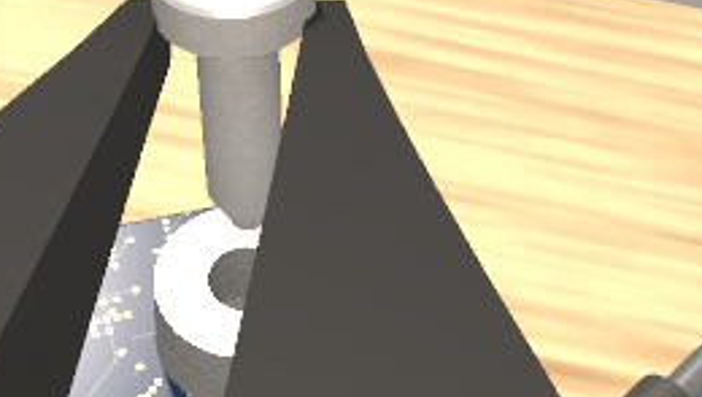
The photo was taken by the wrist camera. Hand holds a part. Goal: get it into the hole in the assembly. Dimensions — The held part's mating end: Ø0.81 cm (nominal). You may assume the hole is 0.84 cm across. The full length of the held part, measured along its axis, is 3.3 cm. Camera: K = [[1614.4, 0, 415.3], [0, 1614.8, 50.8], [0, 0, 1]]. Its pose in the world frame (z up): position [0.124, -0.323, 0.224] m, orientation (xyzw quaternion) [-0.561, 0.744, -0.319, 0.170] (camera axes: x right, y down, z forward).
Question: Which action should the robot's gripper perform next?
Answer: Swing the part's top 5° right and 10° closer to the camera, pivoting on its leading end. Then slide it straight in.
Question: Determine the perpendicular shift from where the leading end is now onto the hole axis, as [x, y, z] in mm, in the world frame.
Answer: [0.0, 0.0, 0.0]
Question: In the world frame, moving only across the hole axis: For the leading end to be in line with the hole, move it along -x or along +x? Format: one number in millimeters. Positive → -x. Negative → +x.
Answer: 0.0
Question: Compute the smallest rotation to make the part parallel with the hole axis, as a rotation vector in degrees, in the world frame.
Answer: [2, -11, 0]
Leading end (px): [248, 219]
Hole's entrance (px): [245, 278]
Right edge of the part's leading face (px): [263, 219]
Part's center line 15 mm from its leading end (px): [241, 112]
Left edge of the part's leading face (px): [233, 220]
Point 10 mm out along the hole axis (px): [248, 226]
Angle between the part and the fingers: 75°
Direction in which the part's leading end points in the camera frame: [-0.02, 0.78, 0.62]
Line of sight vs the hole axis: 34°
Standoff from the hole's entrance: 11.1 mm
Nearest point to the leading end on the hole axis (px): [248, 219]
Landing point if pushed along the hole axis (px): [245, 278]
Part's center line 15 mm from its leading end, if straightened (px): [252, 130]
